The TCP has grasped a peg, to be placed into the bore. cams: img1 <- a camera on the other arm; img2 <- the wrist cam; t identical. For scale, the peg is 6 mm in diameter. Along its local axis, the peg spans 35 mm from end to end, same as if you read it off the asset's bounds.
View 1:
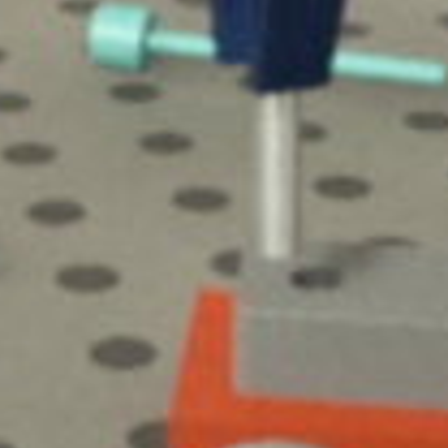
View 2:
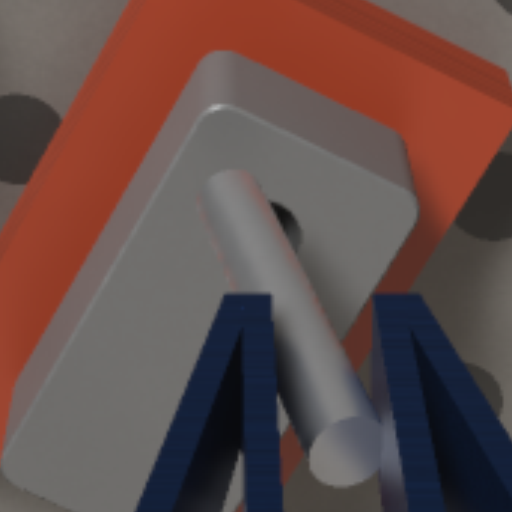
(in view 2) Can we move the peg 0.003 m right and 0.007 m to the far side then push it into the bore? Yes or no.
No. Tilt the peg's back end 13.9 degrees left and 4.4 degrees to the near side, pivoting on its tip. Then make that move, and slide it straight in.
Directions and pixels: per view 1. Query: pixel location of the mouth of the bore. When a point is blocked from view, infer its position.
(316, 278)
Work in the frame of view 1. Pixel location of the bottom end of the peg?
(278, 252)
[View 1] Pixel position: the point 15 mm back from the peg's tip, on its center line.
(278, 139)
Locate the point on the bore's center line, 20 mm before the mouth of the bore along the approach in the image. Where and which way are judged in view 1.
(323, 141)
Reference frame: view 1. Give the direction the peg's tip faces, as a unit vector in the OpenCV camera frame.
[0.01, 0.98, 0.18]
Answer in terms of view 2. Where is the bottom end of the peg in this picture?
(229, 199)
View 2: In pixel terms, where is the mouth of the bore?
(260, 236)
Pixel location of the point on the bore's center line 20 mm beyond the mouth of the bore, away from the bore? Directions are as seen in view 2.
(265, 356)
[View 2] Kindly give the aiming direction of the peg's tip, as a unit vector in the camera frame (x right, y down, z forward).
[-0.24, -0.36, 0.90]
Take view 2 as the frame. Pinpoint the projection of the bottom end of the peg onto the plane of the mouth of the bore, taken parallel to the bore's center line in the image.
(228, 166)
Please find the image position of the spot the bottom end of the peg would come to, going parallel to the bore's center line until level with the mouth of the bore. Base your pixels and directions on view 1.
(276, 295)
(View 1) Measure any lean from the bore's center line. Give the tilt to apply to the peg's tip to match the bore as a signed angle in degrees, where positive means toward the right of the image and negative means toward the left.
-2.5°
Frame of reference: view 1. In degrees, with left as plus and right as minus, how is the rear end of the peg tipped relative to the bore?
+2.5°
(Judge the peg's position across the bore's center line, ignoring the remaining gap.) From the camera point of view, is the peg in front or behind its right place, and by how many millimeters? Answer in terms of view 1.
In front, 6 mm
